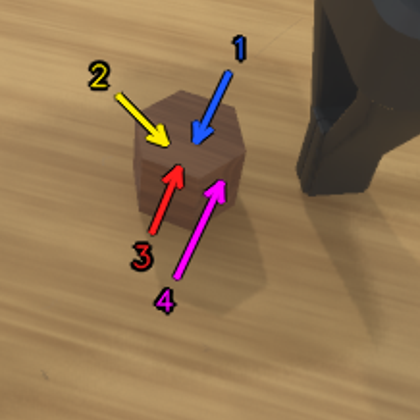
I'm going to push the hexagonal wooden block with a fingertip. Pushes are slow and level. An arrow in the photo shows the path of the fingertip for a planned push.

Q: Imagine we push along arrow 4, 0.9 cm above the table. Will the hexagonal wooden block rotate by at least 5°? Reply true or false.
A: true
